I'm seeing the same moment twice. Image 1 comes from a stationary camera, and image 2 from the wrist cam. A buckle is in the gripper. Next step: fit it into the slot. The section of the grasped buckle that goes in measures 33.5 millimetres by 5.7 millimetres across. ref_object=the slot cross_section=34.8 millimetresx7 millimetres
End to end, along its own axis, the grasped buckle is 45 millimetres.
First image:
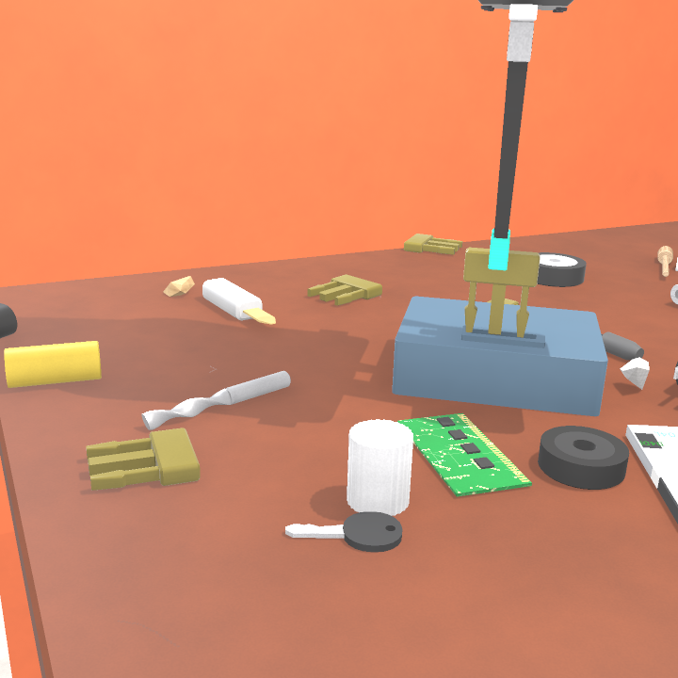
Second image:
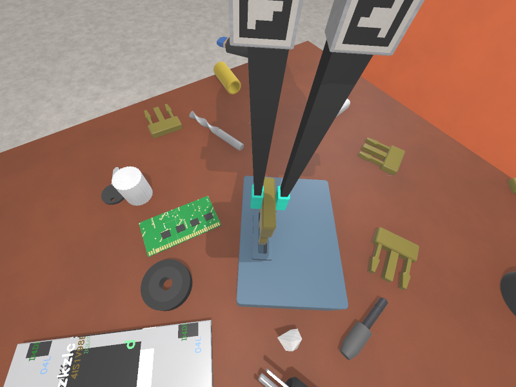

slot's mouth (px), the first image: x=503, y=333
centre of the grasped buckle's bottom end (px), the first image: x=494, y=333
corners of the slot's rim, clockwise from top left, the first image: x=470, y=328, x=536, y=334, x=536, y=339, x=469, y=333
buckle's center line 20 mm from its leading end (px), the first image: x=498, y=297
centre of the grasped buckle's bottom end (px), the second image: x=262, y=226
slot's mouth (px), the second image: x=262, y=231
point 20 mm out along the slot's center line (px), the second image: x=265, y=222
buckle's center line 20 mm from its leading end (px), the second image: x=264, y=216
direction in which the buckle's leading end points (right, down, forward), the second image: [-0.04, 0.50, 0.87]
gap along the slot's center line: 0.01 cm
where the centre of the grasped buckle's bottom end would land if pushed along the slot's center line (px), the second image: x=262, y=226
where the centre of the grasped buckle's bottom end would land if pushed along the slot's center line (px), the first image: x=494, y=333
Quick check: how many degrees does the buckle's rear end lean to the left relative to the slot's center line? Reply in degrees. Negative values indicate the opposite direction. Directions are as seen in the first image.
0
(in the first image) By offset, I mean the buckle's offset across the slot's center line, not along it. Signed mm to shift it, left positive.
-4.6 mm
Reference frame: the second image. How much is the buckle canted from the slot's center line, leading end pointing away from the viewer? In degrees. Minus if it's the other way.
0
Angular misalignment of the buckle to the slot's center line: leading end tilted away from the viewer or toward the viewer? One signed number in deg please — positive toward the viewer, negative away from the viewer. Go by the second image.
0
